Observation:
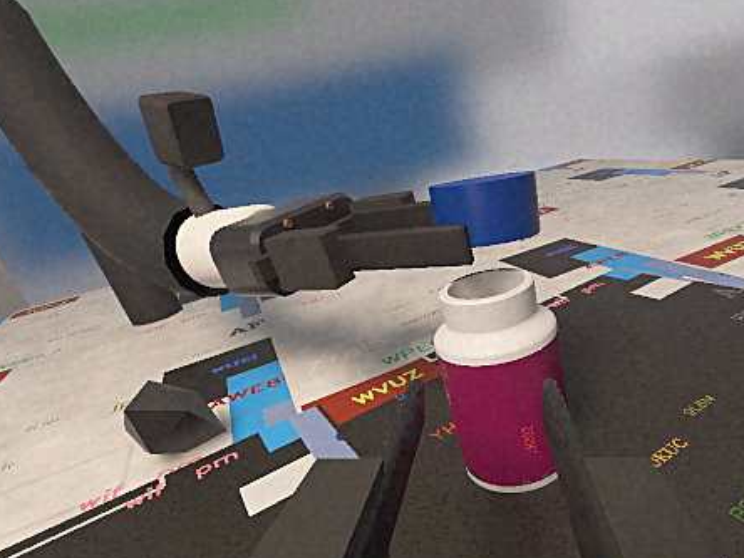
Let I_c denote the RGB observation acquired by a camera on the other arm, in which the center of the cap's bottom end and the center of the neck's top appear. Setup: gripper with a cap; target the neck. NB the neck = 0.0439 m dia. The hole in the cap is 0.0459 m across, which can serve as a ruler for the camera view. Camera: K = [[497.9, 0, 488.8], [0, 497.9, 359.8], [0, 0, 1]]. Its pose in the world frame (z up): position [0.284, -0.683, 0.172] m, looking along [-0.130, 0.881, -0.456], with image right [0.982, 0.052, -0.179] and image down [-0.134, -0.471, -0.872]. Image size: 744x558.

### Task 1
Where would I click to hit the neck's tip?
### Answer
(485, 284)

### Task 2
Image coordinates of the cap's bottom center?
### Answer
(489, 236)

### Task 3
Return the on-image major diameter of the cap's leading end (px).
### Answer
103

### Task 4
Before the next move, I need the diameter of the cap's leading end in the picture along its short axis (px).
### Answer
17

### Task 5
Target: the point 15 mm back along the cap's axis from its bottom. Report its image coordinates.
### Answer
(485, 204)

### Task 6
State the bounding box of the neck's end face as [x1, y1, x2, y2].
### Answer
[440, 268, 531, 302]

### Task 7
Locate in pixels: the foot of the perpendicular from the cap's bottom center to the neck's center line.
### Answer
(479, 250)

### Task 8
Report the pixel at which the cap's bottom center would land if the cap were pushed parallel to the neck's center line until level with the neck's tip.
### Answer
(495, 268)

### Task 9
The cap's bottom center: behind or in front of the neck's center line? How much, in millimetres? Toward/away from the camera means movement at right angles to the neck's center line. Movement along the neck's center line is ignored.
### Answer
Can't tell exactly from this view: probably between 16.0 mm behind and 26.0 mm behind. I'd look again from closer, or from another side.

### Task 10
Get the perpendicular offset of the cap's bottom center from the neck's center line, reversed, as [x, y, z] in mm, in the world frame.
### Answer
[-3.4, -21.8, 0.0]

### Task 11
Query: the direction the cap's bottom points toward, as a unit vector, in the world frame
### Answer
[-0.04, -0.08, -1.00]

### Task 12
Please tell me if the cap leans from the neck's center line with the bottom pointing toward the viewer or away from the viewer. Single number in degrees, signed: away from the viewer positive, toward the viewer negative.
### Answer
-5

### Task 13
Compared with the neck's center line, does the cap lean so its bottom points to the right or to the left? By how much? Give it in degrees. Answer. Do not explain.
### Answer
3° left

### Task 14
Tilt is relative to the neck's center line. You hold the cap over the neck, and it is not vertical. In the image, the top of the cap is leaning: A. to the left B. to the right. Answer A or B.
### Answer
B

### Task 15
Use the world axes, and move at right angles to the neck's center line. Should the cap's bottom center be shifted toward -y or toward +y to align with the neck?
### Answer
-y

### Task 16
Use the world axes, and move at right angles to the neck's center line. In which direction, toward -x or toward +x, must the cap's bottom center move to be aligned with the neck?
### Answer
-x

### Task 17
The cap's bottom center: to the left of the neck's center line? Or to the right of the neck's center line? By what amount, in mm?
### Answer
5.7 mm right

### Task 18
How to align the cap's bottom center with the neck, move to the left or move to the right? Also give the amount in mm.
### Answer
5.7 mm left

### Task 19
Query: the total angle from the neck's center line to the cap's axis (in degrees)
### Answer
5
